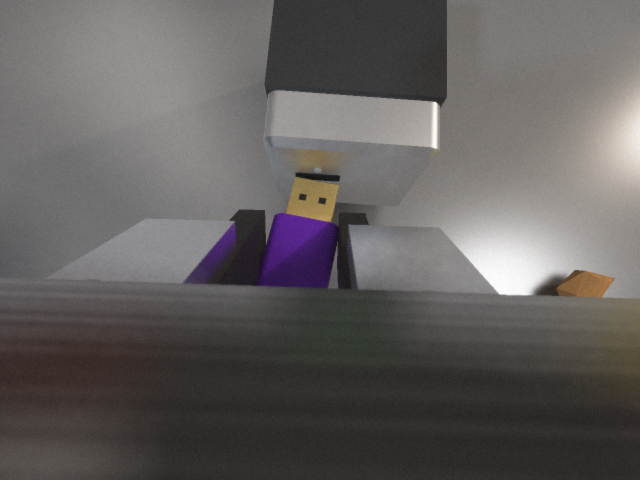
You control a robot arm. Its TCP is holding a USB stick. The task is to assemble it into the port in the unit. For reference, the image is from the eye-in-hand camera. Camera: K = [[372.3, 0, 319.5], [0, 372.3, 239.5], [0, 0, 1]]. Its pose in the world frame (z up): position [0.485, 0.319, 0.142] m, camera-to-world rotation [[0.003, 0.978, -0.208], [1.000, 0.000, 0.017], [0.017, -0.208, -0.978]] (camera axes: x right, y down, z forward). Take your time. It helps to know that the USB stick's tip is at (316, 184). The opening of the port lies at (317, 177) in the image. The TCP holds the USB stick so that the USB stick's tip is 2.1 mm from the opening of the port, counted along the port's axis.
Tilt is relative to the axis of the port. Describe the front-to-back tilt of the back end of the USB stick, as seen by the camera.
Leaning toward the camera
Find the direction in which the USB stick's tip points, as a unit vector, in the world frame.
[-0.97, 0.21, -0.13]
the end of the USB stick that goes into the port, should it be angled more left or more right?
left
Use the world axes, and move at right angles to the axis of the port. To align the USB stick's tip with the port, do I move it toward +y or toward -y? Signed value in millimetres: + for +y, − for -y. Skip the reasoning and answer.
0.0
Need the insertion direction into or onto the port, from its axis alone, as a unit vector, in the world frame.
[-1.00, 0.07, 0.00]
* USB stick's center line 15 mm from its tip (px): (305, 234)
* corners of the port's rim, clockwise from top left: (295, 172), (340, 175), (339, 181), (295, 178)
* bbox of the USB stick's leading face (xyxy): [295, 176, 338, 192]
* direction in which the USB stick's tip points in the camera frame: [0.20, -0.92, 0.34]
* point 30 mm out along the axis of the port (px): (309, 286)
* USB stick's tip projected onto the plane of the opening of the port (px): (317, 177)
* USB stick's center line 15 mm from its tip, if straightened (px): (312, 237)
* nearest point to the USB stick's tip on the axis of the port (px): (317, 184)
